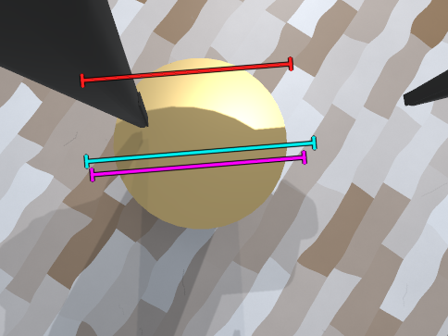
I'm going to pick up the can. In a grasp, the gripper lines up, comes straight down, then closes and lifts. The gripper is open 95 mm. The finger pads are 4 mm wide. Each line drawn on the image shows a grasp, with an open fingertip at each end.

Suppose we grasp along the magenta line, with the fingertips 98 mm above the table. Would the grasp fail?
No
